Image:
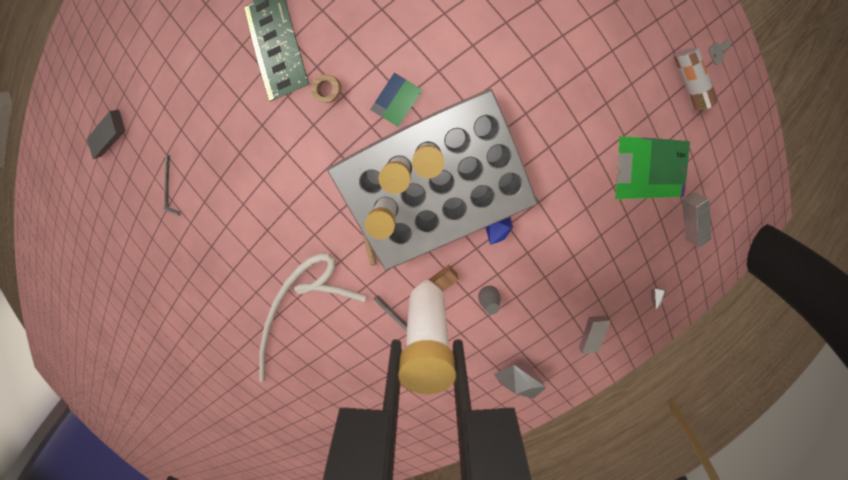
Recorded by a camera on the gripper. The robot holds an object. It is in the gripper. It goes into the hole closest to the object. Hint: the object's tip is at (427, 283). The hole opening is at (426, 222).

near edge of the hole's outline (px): (426, 211)
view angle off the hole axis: 20°
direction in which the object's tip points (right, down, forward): [0.00, -0.39, 0.92]
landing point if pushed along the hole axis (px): (427, 221)

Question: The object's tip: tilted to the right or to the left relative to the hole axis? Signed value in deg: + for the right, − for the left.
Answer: 0

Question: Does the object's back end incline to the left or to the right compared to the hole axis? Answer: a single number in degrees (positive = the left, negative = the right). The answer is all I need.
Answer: 0

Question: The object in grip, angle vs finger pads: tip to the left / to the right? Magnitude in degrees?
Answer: 0°
